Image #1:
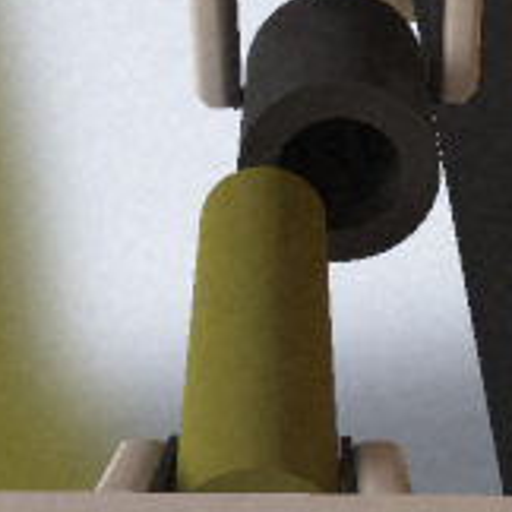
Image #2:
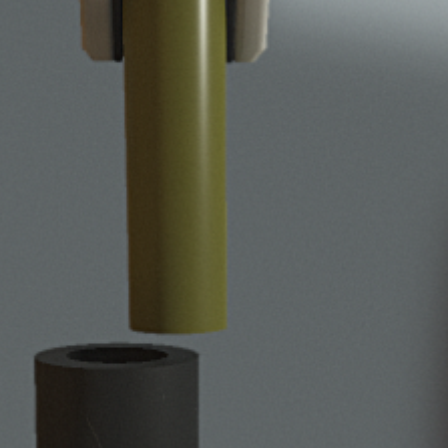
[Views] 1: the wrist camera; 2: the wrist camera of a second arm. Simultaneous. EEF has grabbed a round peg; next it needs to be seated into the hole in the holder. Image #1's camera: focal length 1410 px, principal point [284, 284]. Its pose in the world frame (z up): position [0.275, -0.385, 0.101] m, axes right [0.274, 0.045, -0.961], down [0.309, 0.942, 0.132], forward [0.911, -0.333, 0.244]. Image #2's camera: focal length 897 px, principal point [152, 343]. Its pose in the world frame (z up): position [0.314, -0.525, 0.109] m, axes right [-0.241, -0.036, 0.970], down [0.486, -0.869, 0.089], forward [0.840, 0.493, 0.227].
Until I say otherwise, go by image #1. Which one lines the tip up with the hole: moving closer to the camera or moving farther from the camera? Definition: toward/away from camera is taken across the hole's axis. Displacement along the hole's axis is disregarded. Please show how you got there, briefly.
Image #1: tip at [262, 222], hole at [338, 175]
Image #2: tip at [178, 327], hole at [117, 354]
Let g be the gap along the axis, d the offset away from image #1's camera, and s the offset to the right in image #1
s ≈ -9.6 mm
In image #1 it looks 5.5 mm out along the axis: 0.47 g + 0.88 d + 0.05 s = 5.5
In image #2 it looks 4.3 mm out along the axis: 0.99 g + 0.16 d + 0.01 s = 4.3
Solving: g = 3.7 mm, d = 4.8 mm
Final answer: closer
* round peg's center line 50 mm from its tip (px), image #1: [257, 482]
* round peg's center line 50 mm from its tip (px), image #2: [173, 5]
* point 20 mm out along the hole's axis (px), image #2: [116, 226]
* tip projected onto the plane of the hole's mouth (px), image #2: [177, 350]
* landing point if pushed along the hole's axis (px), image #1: [263, 207]
